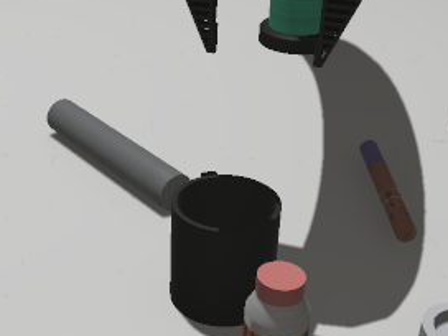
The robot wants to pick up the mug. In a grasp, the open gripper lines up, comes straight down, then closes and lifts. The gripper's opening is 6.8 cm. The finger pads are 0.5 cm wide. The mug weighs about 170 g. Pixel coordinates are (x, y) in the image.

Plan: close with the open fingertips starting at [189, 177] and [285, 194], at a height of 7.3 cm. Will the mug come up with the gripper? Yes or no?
No
